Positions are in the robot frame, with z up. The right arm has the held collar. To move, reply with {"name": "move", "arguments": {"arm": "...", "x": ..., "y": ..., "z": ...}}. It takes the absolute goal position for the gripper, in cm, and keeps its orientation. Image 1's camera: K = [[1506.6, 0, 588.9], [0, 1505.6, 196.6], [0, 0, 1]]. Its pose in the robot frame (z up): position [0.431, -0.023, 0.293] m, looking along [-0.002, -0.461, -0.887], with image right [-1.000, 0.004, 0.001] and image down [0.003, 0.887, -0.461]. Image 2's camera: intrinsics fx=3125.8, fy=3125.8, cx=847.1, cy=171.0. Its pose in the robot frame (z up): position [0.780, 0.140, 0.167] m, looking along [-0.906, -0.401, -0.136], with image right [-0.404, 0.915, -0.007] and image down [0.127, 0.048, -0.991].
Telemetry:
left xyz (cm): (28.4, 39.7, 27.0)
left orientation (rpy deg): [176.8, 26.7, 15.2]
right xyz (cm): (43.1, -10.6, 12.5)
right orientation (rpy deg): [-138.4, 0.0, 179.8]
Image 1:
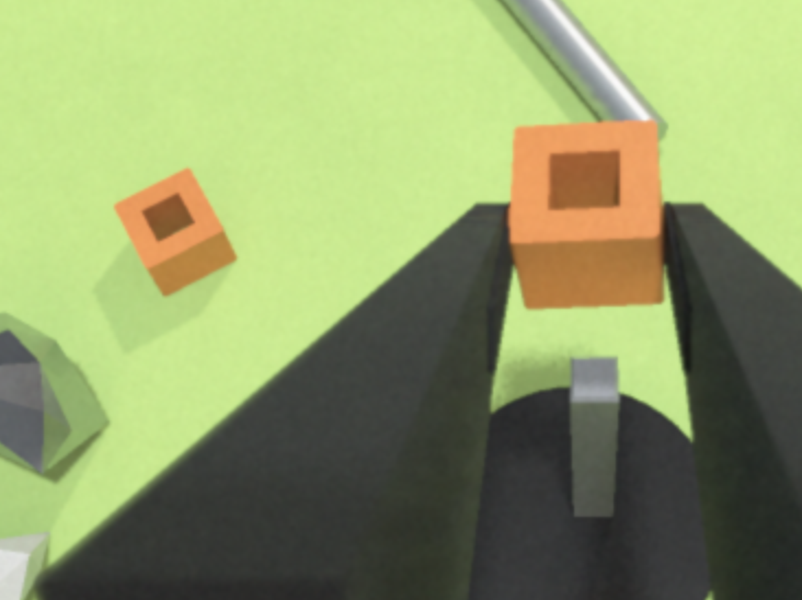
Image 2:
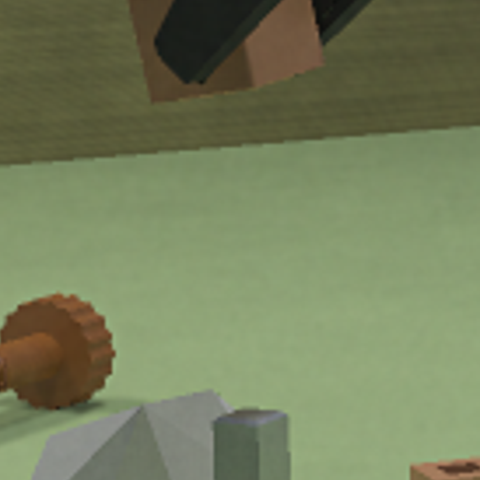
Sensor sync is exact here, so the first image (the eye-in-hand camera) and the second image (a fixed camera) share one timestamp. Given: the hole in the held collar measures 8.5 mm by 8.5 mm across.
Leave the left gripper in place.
{"name": "move", "arguments": {"arm": "left", "x": 28.4, "y": 39.7, "z": 27.0}}
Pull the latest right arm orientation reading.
[-138.4, 0.0, 179.8]
